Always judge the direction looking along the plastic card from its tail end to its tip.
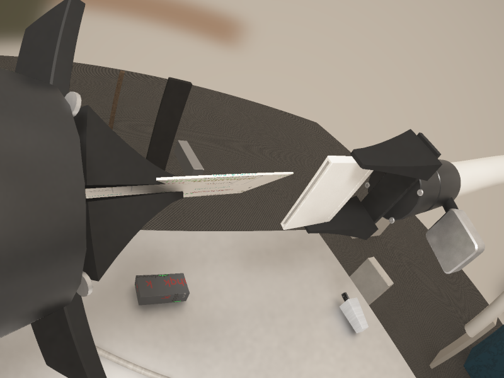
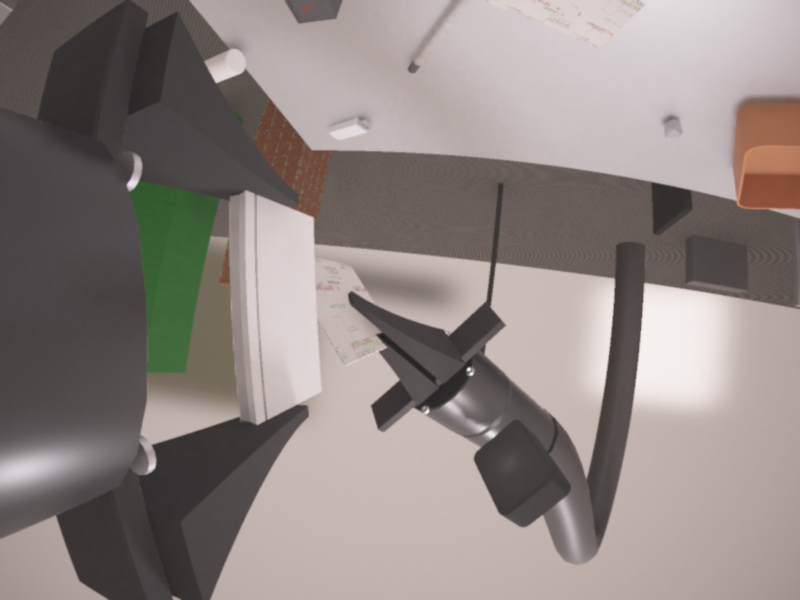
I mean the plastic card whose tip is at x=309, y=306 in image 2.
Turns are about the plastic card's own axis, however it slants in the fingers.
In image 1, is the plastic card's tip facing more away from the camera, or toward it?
away
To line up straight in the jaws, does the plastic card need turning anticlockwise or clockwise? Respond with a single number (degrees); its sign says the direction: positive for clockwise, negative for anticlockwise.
+9.2
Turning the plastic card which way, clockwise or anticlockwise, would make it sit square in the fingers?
clockwise
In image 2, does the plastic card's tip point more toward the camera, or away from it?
toward
